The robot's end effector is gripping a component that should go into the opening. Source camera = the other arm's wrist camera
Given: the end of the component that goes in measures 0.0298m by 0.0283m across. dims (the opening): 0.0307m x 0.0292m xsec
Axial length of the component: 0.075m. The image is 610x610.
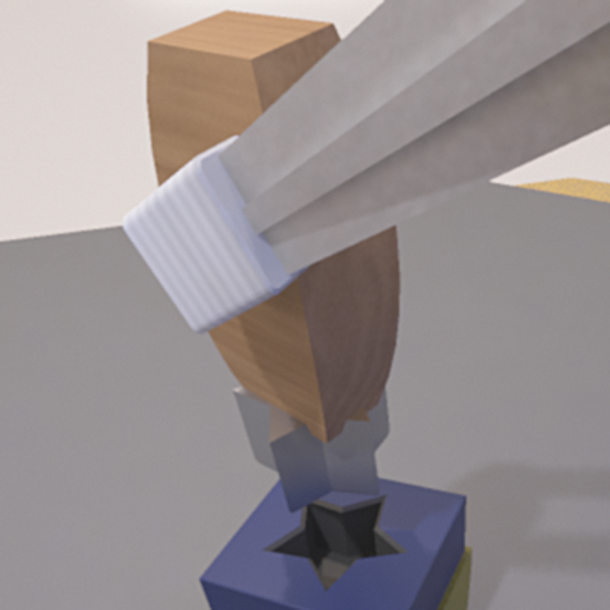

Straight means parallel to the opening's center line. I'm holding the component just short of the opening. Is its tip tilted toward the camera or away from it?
Away from the camera.
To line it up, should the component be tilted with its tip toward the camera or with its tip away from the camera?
Tilt it 6° with its tip toward the camera.
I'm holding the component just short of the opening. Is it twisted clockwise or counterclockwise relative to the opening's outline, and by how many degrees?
Clockwise, 20 degrees.
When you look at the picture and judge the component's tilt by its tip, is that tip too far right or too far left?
The tip is too far right.
